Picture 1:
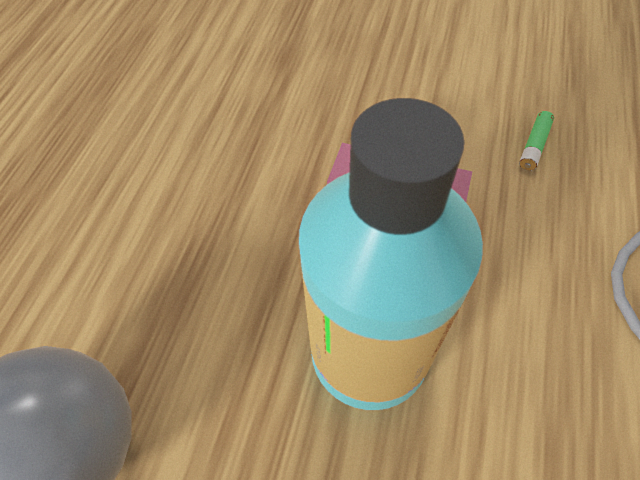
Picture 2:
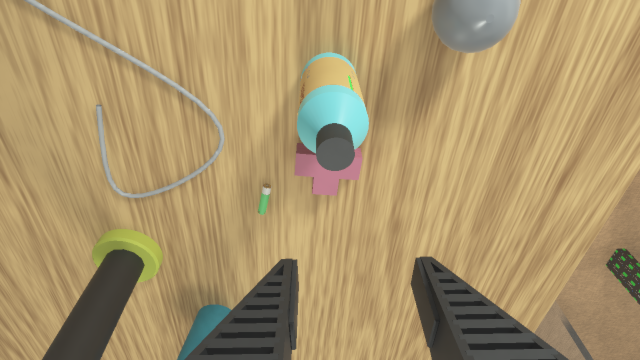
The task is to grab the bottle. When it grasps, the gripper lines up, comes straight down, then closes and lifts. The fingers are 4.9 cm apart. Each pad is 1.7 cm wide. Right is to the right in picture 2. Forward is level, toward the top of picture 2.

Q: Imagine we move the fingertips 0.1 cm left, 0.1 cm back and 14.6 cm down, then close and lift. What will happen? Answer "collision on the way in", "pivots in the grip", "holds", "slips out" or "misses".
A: holds

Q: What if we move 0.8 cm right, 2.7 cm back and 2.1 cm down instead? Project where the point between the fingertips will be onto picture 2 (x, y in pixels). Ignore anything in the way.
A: [364, 275]

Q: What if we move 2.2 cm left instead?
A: [305, 271]

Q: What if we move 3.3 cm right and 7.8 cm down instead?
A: [398, 171]

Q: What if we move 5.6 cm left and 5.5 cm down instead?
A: [244, 195]

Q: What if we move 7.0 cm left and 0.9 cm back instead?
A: [196, 287]

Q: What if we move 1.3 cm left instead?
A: [324, 271]

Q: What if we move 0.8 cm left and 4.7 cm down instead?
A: [332, 203]

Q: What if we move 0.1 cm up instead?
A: [355, 272]
